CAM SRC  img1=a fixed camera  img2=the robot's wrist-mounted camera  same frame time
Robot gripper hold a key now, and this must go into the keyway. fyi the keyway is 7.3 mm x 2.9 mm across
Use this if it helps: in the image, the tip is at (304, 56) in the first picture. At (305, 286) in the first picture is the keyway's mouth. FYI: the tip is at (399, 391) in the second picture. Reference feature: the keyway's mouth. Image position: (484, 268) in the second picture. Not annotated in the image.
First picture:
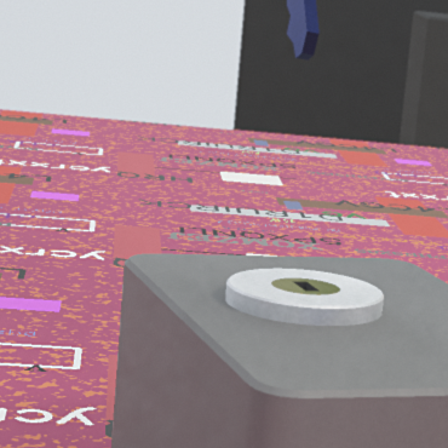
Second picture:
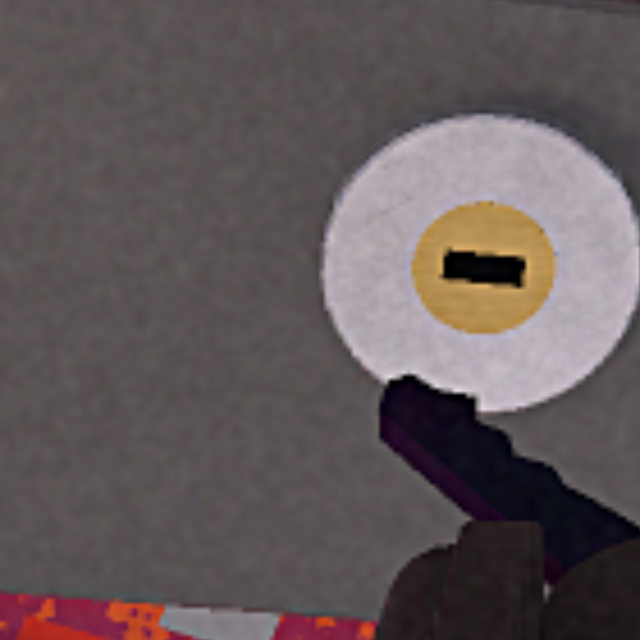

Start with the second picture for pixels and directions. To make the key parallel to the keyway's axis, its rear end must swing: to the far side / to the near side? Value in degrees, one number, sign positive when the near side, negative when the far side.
3
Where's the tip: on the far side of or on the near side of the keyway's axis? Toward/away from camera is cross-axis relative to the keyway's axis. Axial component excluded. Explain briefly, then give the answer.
The second picture: tip at (399, 391), keyway at (484, 268)
The first picture: tip at (304, 56), keyway at (305, 286)
Let g be the gap along the axis, d the offset away from the second picture's camera, and s the offset to the right in the second picture
s ≈ -6.1 mm
In the second picture it looks 8.9 mm out along the axis: 0.37 g + 0.93 d + 0.03 s = 8.9
In the first picture it looks 39.3 mm out along the axis: 0.97 g + 0.09 d + 0.21 s = 39.3
Solving: g = 42.5 mm, d = -7.1 mm
Final answer: Near side
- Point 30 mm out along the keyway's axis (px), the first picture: (321, 124)
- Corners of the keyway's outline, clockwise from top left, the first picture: (291, 281), (306, 281), (320, 291), (305, 291)
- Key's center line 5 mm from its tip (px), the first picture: (302, 30)
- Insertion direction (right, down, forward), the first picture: [-0.11, 0.97, 0.23]
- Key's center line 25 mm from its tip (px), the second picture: (593, 552)
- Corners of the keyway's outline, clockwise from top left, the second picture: (445, 249), (526, 257), (522, 287), (441, 279)
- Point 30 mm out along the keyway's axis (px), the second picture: (479, 412)
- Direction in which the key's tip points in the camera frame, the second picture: [-0.64, -0.30, 0.71]
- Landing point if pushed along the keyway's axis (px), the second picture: (419, 189)
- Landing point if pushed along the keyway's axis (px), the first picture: (282, 295)
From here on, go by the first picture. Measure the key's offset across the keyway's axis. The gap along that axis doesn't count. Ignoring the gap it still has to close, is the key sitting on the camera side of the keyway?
Yes
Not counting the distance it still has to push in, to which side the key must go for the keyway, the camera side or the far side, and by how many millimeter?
To the far side, 8.5 mm.
